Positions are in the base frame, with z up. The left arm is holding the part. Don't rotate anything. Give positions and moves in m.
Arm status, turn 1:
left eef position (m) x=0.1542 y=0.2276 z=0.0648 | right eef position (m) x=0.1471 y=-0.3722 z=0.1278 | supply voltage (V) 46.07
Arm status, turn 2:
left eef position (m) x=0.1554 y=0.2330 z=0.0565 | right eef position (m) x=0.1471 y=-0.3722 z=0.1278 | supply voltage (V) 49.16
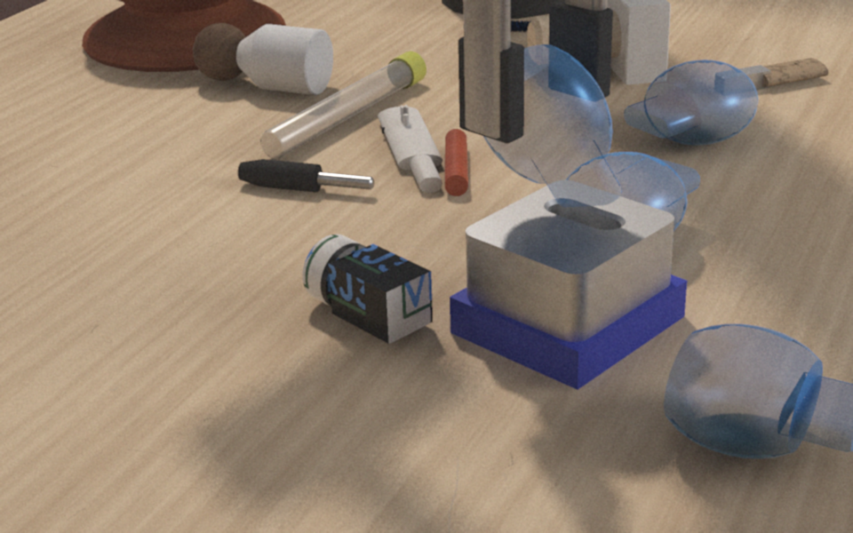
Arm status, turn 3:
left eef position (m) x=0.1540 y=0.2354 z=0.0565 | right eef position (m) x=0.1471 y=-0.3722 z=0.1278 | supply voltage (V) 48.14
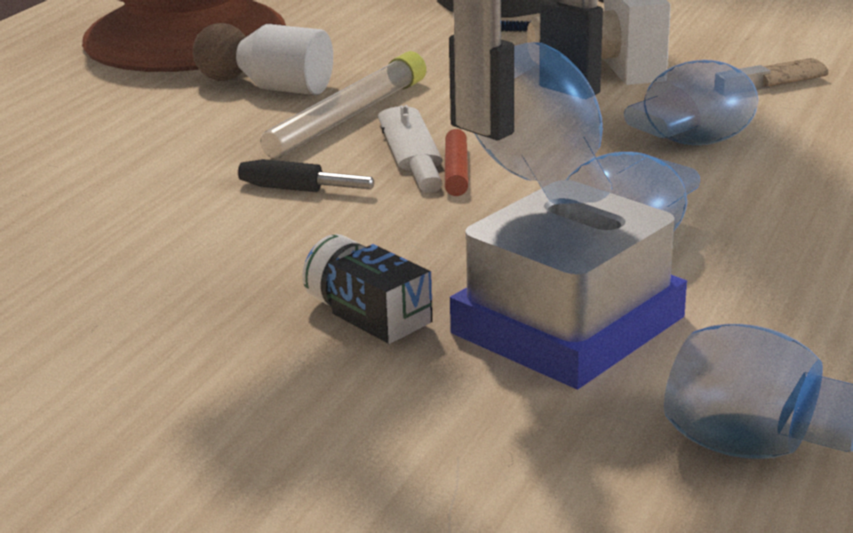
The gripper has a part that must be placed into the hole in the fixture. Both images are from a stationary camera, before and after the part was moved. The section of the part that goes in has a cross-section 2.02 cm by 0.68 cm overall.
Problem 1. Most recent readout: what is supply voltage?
48.14 V

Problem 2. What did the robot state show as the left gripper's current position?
x=0.1540 y=0.2354 z=0.0565

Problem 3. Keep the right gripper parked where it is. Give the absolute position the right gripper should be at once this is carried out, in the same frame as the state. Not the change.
x=0.1471 y=-0.3722 z=0.1278
